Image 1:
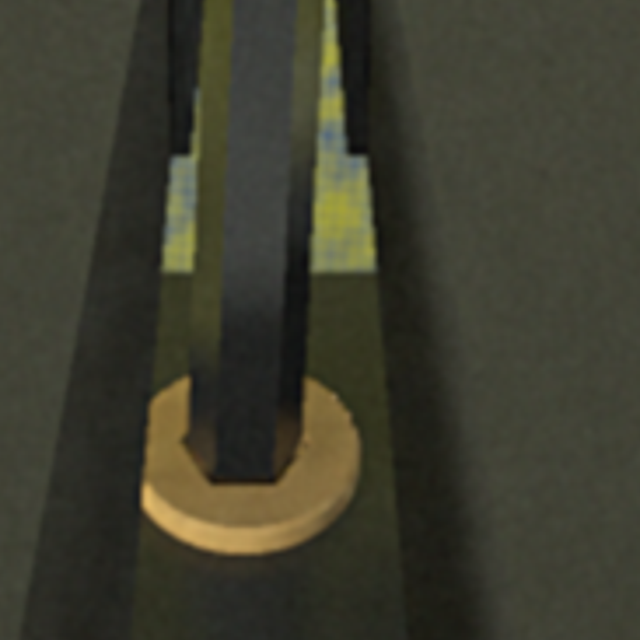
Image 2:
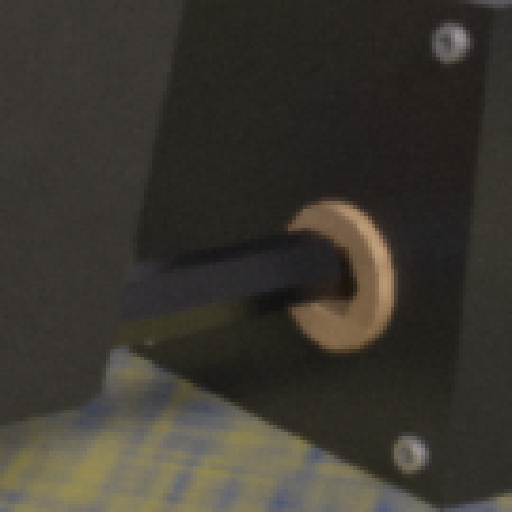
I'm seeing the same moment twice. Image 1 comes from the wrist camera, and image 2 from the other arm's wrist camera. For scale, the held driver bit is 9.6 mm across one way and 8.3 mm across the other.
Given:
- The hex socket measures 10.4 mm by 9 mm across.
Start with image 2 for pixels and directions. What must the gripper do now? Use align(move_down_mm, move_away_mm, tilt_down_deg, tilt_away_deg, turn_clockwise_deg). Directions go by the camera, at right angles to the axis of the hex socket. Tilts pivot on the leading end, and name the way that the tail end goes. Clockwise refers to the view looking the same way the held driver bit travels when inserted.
align(2.0, 0.9, -2, -4, 0)
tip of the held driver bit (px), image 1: (244, 446)
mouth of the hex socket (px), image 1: (245, 441)
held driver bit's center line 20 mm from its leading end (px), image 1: (254, 224)
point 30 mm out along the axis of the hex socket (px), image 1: (243, 120)
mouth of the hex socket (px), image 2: (328, 277)
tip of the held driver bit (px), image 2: (321, 262)
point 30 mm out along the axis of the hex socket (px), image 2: (140, 311)
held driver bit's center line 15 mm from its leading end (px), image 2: (225, 284)
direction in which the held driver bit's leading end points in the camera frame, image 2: [0.89, -0.15, 0.43]
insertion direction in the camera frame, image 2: [0.87, -0.11, 0.48]
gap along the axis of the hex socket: 1 mm
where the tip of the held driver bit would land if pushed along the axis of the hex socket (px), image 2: (330, 261)
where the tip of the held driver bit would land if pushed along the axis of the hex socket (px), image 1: (244, 461)
